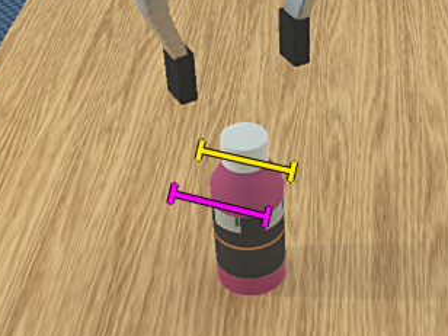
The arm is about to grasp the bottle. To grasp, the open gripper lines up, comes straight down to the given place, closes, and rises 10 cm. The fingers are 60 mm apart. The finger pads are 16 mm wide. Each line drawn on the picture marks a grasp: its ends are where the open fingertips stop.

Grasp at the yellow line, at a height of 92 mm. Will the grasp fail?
No.
